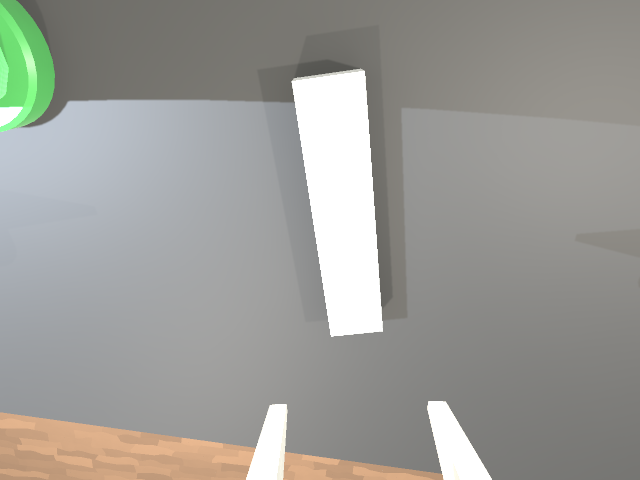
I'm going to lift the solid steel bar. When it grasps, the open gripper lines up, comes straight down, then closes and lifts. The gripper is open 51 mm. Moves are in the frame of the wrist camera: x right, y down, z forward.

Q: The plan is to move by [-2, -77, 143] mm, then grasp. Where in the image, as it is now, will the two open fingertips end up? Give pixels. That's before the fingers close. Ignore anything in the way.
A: [301, 217] and [369, 216]

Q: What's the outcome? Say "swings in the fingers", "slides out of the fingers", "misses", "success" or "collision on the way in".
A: collision on the way in

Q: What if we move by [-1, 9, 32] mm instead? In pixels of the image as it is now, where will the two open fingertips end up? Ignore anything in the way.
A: [290, 395] and [403, 392]

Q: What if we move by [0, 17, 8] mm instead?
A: [288, 440] and [421, 437]
